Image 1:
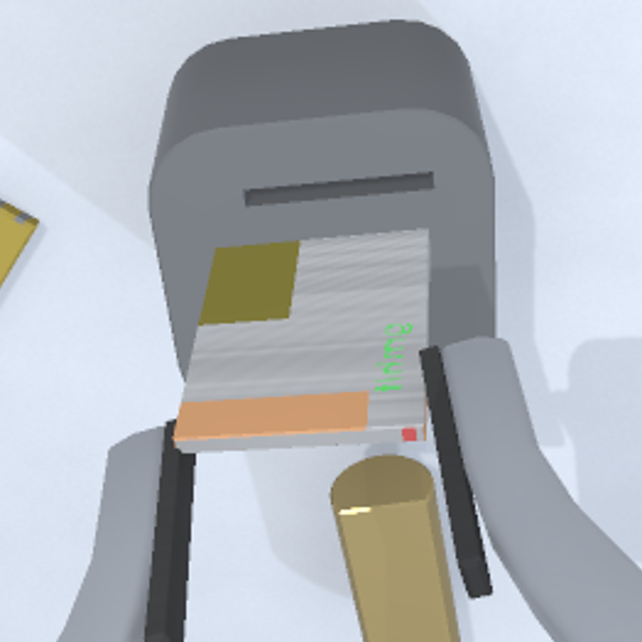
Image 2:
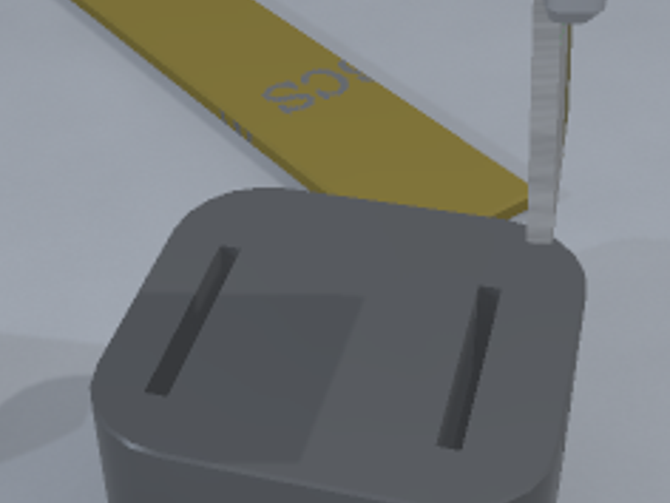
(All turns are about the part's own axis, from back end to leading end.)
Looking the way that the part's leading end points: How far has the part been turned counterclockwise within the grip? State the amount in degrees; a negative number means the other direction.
-9
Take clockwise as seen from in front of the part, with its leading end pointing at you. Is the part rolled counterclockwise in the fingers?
yes
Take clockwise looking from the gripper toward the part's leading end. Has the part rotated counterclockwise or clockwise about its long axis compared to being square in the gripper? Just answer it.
clockwise
